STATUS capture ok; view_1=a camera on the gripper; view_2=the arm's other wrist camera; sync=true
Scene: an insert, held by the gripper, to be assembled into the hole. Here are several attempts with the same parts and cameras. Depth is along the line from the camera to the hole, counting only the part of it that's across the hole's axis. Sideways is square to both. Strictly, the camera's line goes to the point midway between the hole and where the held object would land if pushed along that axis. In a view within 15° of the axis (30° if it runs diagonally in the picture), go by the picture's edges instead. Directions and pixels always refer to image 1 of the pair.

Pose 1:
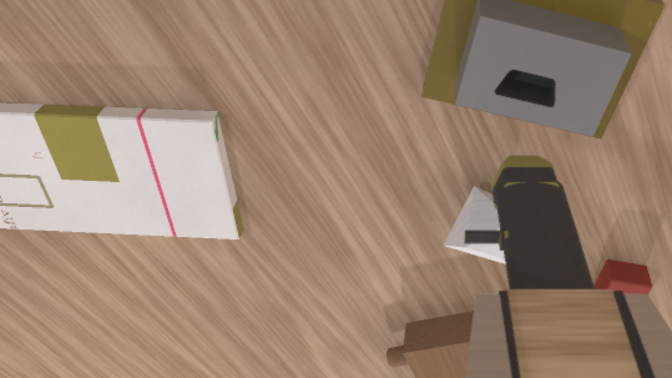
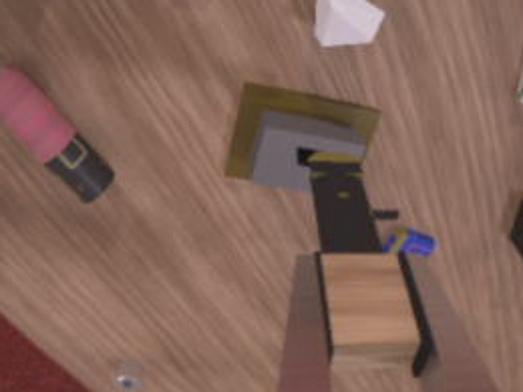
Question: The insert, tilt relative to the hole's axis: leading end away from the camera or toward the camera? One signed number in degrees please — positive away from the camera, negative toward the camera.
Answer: 1

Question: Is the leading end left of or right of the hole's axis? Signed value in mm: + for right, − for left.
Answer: -4.0

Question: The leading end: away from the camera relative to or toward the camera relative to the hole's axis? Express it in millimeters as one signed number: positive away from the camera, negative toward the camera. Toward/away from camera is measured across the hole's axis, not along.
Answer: 11.8
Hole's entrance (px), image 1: [528, 87]
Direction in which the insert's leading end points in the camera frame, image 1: [0.00, -0.65, 0.76]

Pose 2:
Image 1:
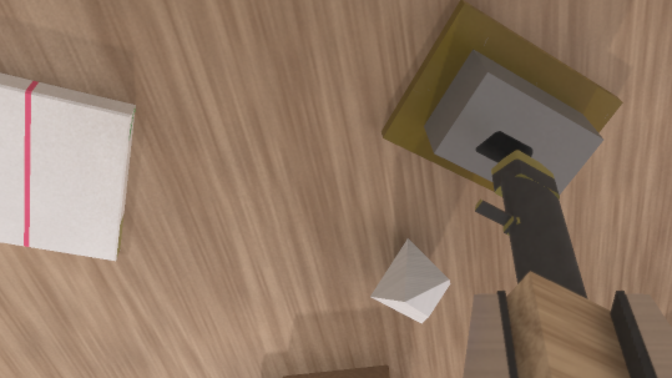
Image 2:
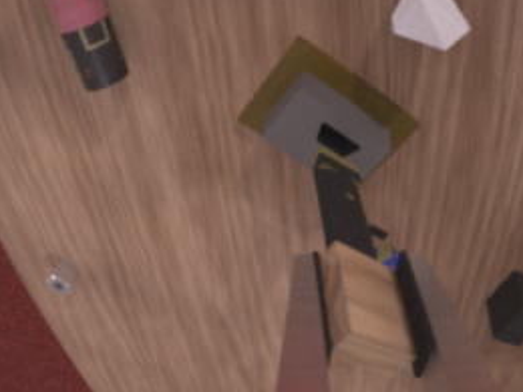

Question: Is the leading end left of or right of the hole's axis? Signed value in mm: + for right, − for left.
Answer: 2.2

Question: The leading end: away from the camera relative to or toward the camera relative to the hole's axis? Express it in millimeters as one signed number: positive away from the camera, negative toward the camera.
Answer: -0.3
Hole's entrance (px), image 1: [507, 151]
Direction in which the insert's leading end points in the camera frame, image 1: [0.00, -0.65, 0.76]

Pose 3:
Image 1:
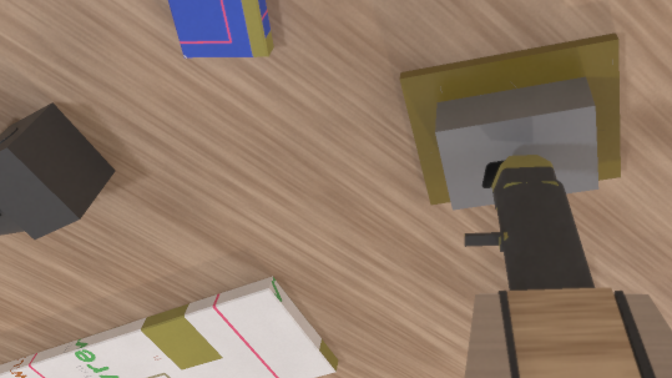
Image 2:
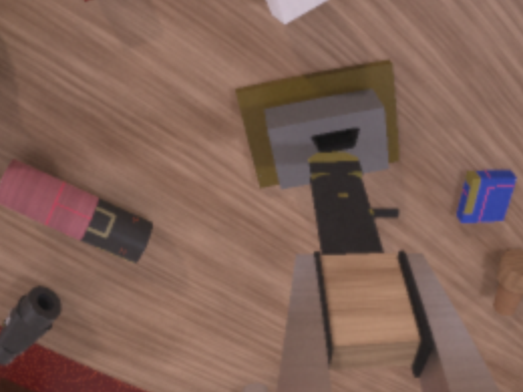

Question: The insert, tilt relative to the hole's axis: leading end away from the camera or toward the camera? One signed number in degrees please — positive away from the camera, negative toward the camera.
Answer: 0

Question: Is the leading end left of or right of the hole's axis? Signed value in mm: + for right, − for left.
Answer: 3.3

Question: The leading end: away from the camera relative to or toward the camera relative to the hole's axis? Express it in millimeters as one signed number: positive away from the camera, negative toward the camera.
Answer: -4.7
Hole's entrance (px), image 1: [512, 172]
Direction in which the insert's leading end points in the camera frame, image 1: [0.00, -0.65, 0.76]

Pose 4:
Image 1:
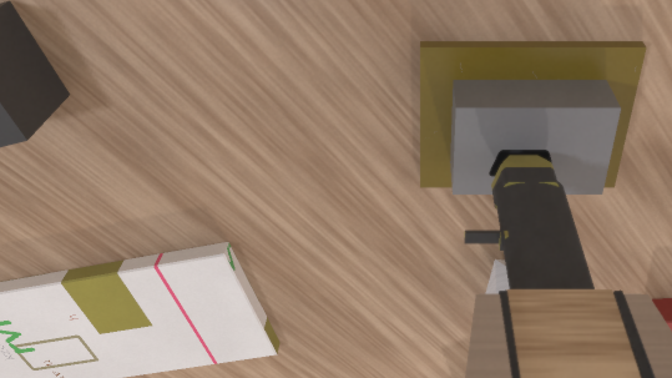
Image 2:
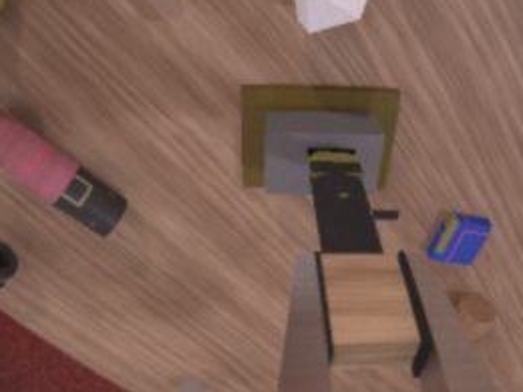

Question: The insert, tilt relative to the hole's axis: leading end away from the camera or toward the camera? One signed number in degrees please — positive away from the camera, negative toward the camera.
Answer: 0

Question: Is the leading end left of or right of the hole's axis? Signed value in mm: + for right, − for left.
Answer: 0.0

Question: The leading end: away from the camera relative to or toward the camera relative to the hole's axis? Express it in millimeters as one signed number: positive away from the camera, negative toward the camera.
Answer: 0.0
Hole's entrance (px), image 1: [522, 163]
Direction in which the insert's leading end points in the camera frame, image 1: [0.00, -0.65, 0.76]
